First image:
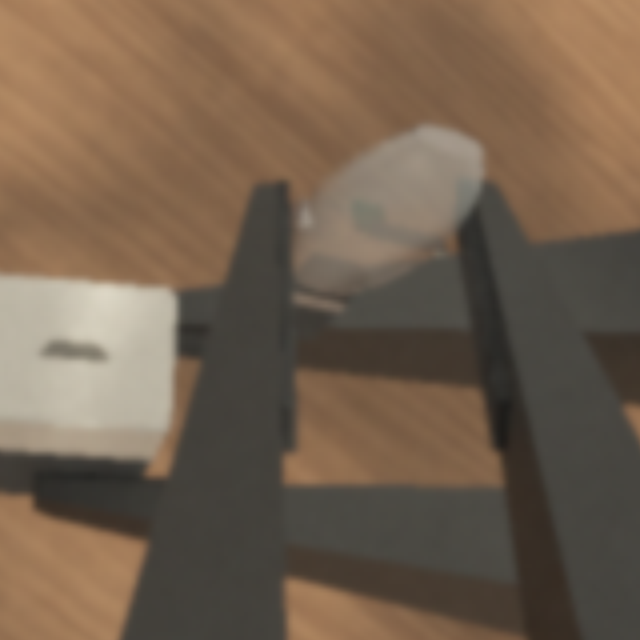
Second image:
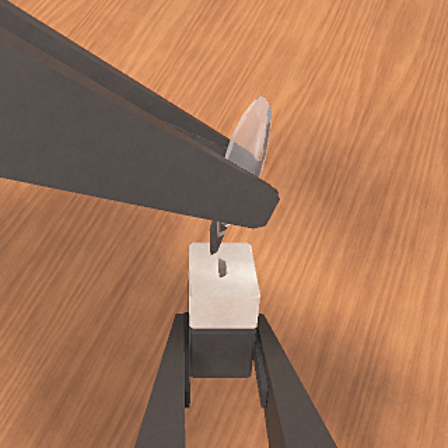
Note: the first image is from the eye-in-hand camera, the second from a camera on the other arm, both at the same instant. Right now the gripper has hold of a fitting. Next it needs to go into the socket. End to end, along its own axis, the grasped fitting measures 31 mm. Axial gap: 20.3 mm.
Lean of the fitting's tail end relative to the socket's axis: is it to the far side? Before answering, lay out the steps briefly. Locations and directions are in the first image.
Tip at [279, 328]
30 mm back along its center line: [441, 150]
If it were straight, that would be at [357, 192]
The difference has a component of 82.2 px to the far side
At about 10.31 px/mm, that's 82.2 / 10.31 = 8.0 mm
Its tail end leans asin(8.0 / 30) = 15° that way, so its tip points to the near side
Final answer: yes
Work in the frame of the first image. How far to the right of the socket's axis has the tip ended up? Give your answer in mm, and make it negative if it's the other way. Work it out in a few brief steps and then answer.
Tip at [279, 328], socket at [74, 350]
Gap along the axis ≈ 20.3 mm
Pushed straight in, it lands at [239, 398]
Its miss has a component of 170.6 px right
Scale that way ≈ 9.29 px/mm
Offset = 170.6 / 9.29 = 18.4 mm
Final answer: +18.4
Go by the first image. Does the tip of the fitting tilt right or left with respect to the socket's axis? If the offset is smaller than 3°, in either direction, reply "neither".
left
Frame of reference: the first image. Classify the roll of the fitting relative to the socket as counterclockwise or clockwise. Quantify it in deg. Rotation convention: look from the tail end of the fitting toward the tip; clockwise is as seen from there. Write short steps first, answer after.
Across its tip, its midline runs from [248, 322] to [309, 335]
Matched to the socket, that would run from [248, 321] to [309, 335]
So it's rolled about 1° counterclockwise
Final answer: counterclockwise, 1°
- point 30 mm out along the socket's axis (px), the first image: [108, 233]
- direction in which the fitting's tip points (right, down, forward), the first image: [-0.46, 0.66, 0.60]
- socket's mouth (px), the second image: [222, 267]
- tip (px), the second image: [213, 242]
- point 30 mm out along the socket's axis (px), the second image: [228, 154]
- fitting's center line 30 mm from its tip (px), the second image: [260, 117]
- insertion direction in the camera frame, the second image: [0.00, 0.82, 0.57]
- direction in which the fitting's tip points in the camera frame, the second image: [-0.19, 0.63, 0.76]
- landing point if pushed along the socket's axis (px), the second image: [210, 319]
